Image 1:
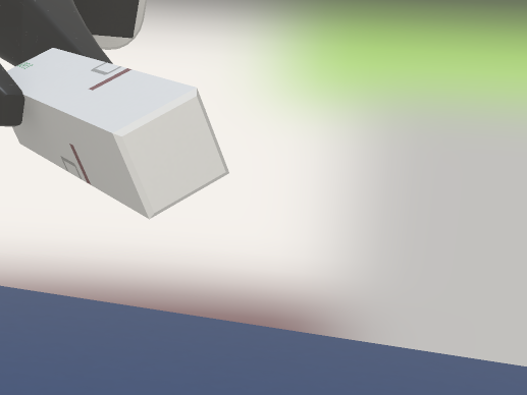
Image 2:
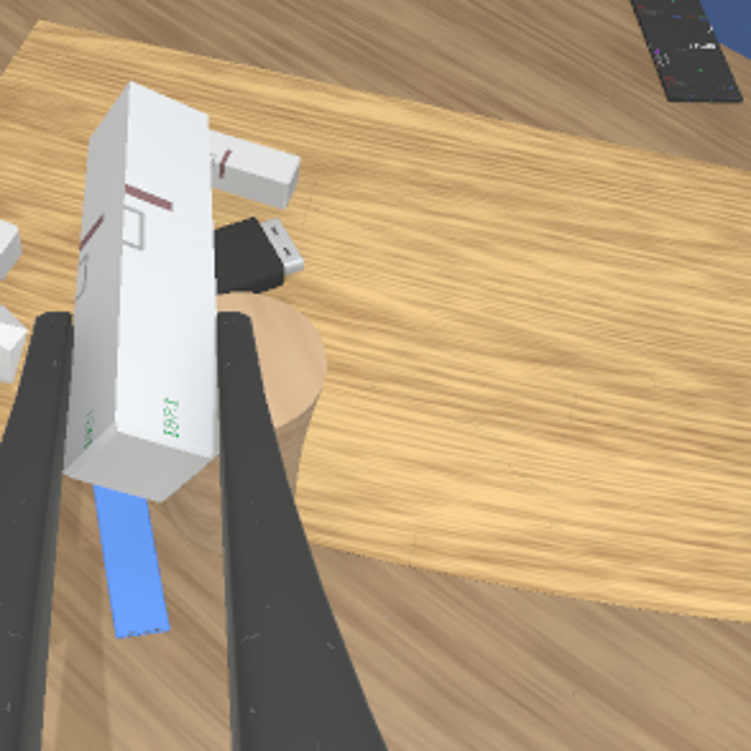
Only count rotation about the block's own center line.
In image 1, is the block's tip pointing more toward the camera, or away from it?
toward
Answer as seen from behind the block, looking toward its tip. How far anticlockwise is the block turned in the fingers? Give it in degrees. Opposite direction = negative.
-30
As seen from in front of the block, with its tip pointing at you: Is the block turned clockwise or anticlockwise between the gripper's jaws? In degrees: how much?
30 degrees anticlockwise
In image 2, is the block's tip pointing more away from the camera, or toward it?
away
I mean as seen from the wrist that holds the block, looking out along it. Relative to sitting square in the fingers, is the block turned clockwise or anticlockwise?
clockwise
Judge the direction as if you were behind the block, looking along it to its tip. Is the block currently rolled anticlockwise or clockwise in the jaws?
clockwise
